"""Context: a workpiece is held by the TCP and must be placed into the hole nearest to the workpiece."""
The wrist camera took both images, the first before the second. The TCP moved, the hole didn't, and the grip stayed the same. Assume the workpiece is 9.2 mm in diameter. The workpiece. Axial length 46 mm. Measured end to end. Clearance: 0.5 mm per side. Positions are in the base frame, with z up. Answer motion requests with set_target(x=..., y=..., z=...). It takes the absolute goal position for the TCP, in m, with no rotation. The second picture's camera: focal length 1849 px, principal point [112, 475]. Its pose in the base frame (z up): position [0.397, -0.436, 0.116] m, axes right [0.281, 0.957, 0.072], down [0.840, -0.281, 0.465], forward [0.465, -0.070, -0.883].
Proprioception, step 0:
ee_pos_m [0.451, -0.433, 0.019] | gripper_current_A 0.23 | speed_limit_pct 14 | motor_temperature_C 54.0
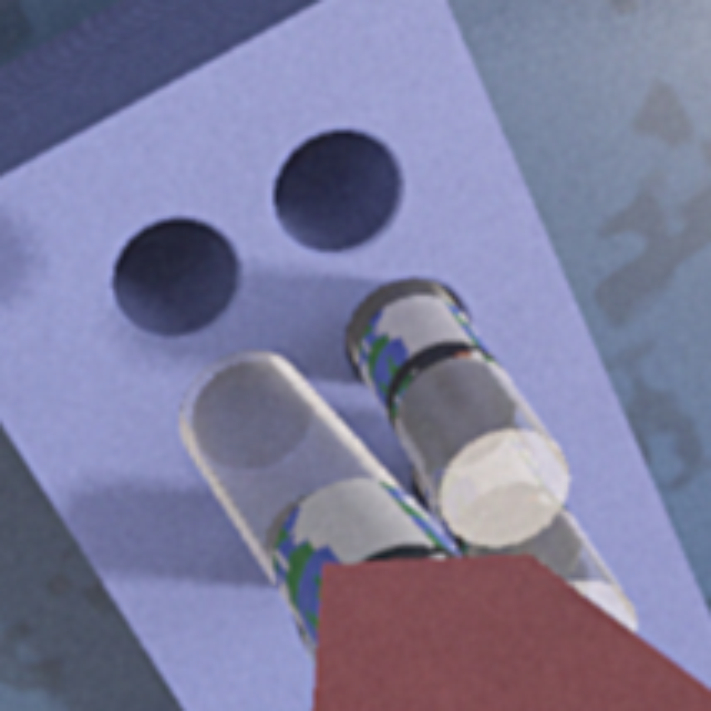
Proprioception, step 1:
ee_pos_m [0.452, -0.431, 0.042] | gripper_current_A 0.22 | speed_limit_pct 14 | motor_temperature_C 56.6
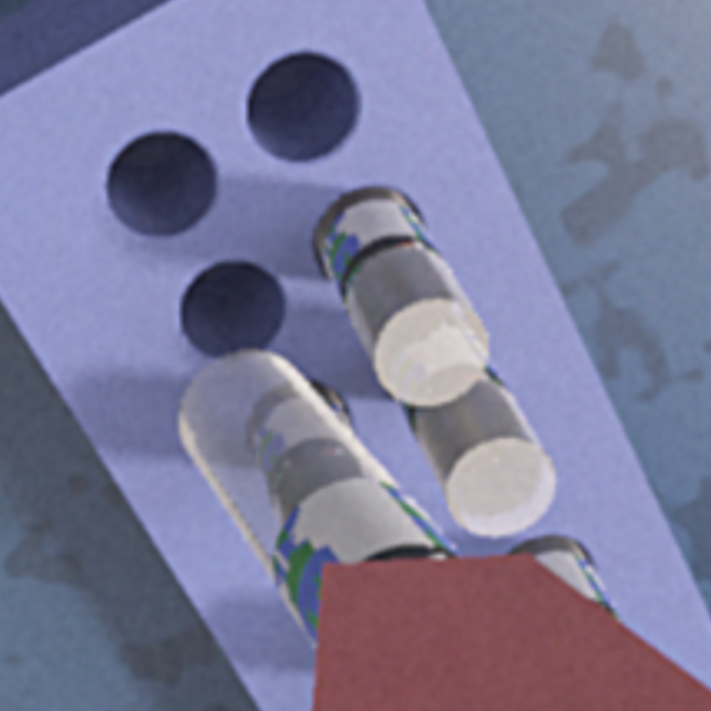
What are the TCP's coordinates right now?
[0.452, -0.431, 0.042]

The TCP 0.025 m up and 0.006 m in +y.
set_target(x=0.452, y=-0.425, z=0.067)
